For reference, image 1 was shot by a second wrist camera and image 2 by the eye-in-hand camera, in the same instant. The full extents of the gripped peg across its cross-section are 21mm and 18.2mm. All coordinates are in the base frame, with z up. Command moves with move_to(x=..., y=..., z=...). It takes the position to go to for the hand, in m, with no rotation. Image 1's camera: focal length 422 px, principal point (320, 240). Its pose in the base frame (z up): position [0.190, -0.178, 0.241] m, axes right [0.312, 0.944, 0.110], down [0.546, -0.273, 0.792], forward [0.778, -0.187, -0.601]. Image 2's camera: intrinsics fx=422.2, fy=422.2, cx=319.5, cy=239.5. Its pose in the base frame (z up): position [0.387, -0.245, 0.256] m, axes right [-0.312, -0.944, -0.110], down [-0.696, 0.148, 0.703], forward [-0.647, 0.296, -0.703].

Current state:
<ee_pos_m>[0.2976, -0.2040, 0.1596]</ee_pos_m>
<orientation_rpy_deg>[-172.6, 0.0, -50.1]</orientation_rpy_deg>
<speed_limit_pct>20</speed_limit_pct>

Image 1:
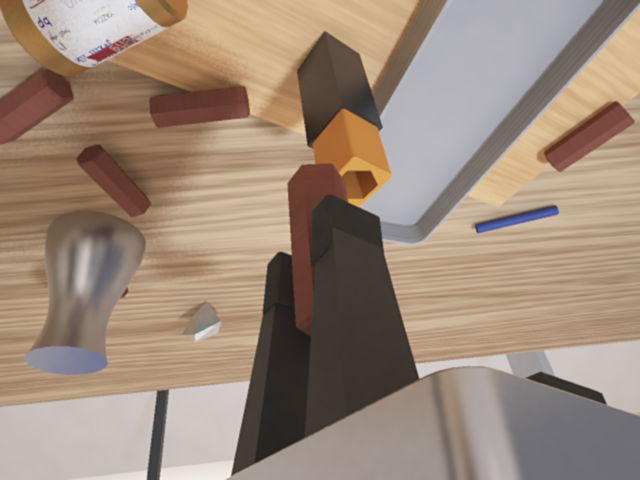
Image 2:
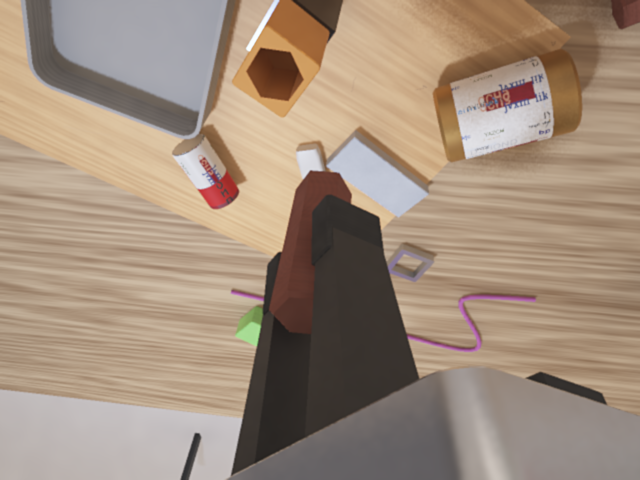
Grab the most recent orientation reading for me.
[-172.6, 0.0, -50.1]
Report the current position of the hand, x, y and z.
[0.2976, -0.2040, 0.1596]
